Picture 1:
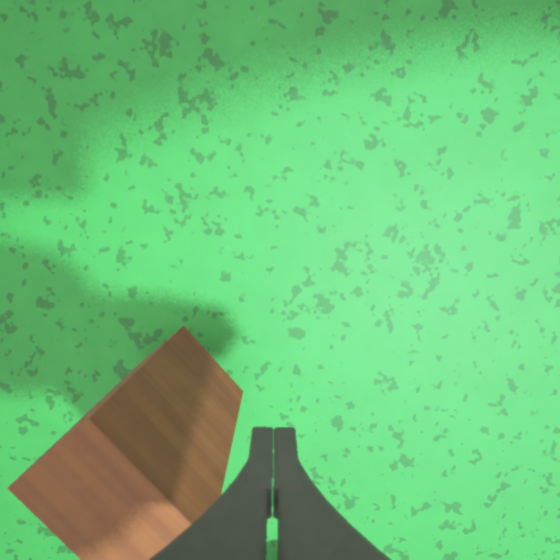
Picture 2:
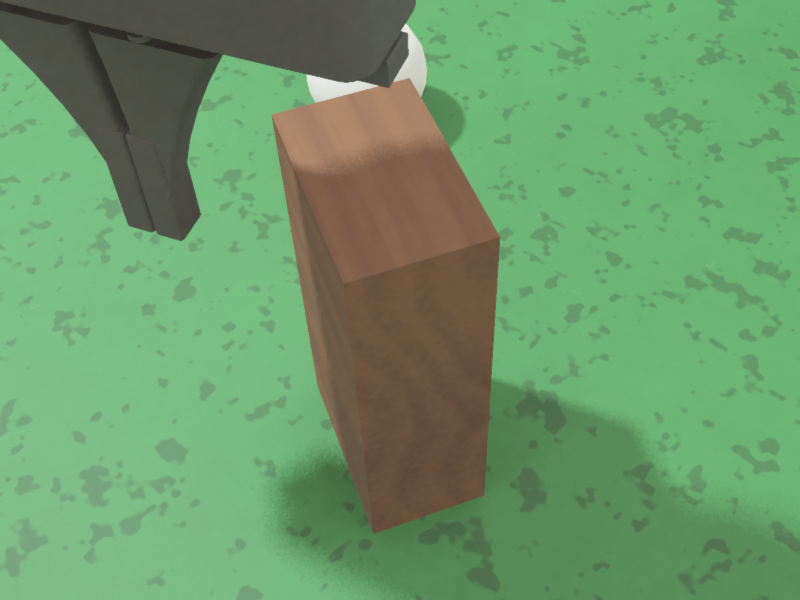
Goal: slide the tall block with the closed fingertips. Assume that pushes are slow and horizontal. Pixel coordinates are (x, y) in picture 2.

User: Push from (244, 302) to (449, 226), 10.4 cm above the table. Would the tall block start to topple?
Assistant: Yes.
